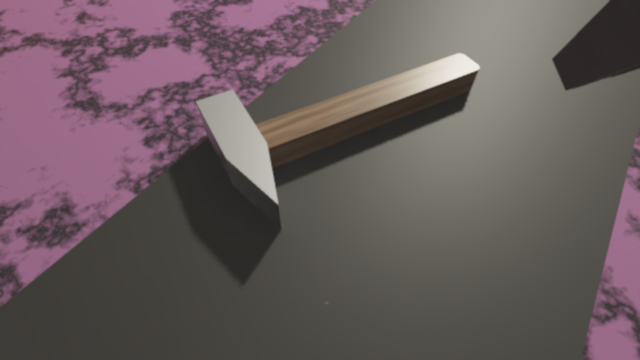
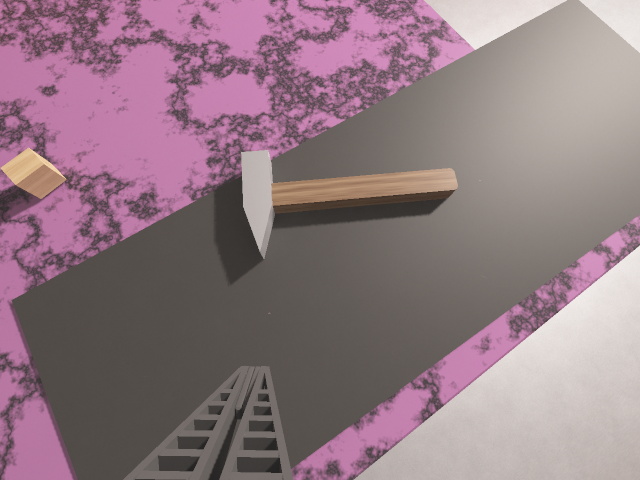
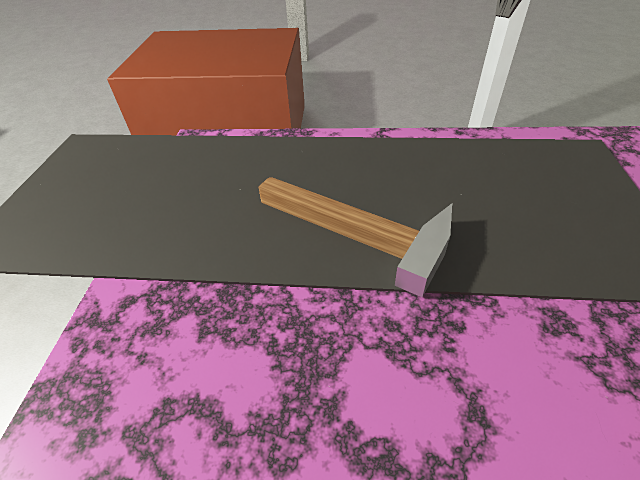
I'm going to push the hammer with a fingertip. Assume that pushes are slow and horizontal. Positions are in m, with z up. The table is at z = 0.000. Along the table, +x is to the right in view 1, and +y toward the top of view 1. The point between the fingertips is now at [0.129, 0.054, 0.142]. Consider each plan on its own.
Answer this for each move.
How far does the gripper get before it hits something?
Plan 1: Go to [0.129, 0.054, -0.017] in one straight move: About 0.142 m
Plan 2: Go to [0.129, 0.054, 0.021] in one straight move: All the way
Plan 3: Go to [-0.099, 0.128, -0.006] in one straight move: About 0.268 m
